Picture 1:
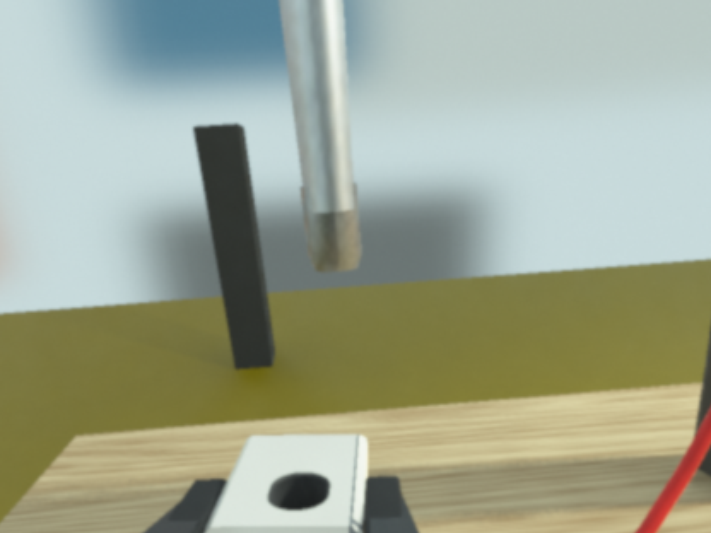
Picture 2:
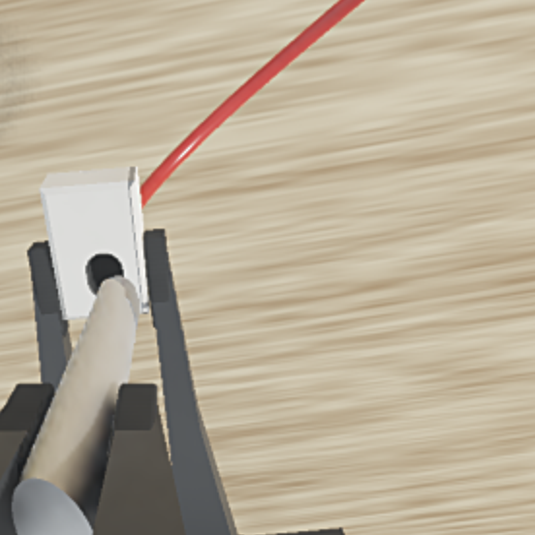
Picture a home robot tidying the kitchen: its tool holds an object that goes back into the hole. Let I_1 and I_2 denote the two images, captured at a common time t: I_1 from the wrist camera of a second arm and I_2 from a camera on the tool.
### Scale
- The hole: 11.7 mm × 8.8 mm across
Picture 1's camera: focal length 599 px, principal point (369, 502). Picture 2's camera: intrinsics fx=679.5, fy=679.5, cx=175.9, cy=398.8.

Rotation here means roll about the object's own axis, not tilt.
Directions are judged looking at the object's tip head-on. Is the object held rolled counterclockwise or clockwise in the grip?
Clockwise
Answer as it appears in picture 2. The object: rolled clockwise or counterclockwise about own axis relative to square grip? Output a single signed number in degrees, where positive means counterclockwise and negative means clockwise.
15
